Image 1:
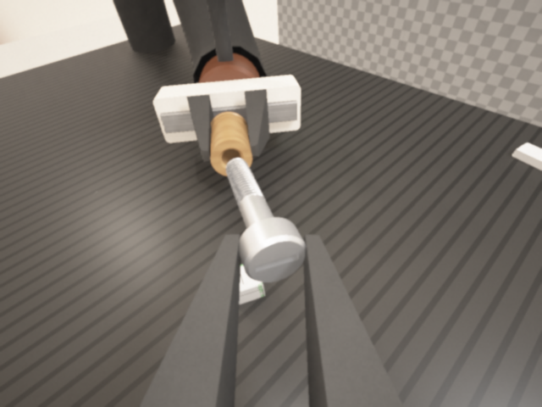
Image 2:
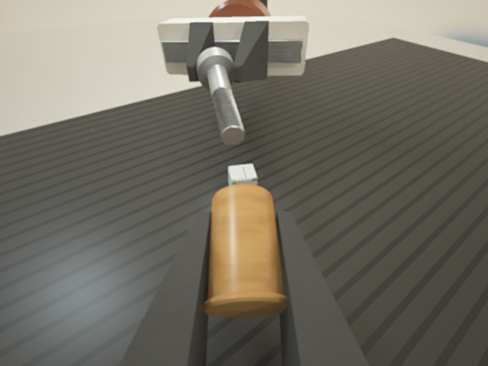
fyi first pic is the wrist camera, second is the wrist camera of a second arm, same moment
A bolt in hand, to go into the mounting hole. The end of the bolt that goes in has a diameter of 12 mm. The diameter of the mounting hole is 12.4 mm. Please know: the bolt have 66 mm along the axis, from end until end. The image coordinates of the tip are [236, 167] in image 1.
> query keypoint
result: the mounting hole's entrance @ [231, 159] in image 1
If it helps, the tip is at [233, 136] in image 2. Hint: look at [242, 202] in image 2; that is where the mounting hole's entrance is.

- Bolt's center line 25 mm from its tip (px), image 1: [248, 194]
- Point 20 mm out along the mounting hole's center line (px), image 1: [233, 176]
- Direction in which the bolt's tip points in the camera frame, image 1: [-0.30, -0.59, 0.75]
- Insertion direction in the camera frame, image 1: [-0.15, -0.63, 0.76]
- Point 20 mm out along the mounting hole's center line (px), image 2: [240, 167]
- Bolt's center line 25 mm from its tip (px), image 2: [224, 104]
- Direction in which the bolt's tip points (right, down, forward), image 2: [0.20, 0.78, -0.59]
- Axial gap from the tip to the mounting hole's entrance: 29 mm
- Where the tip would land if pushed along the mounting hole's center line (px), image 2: [234, 186]
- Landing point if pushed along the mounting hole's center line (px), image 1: [234, 142]
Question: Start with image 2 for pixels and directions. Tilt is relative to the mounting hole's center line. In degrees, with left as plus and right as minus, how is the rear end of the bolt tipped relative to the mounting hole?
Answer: +9°
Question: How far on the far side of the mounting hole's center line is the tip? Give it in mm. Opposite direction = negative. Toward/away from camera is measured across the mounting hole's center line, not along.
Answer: -11
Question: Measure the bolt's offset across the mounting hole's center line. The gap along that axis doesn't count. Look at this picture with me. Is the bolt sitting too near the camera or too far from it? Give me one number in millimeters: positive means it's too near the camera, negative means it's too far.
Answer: +11 mm
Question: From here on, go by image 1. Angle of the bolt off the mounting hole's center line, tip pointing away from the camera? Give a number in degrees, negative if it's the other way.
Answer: 1
